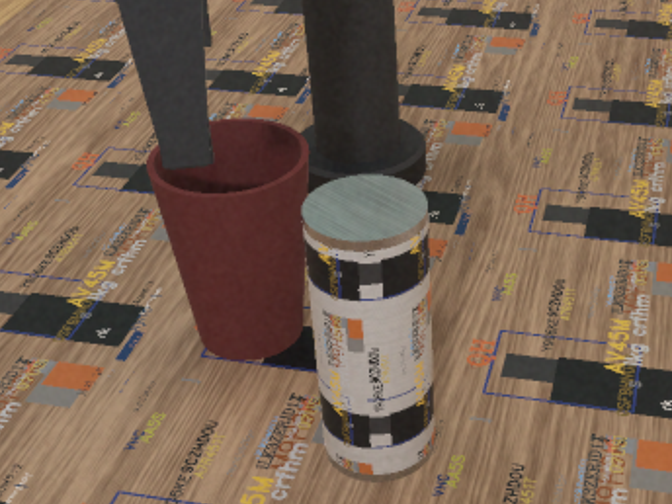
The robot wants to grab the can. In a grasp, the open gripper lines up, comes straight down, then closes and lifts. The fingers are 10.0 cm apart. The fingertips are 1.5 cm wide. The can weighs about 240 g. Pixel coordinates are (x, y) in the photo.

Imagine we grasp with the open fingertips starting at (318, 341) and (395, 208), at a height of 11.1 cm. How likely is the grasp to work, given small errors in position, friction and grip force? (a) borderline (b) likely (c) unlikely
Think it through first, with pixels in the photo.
Way in: clear.
The fingers overlap it by 2.3 cm from their tips.
Width at the pads: 5.5 cm
Once gripped, the pads press on it about 5° from head-on.
Weight: about 240 g
Center of mass: (372, 332), 0.2 cm horizontally from the middle of where it's gripped
The pads can hold that.
Answer: b
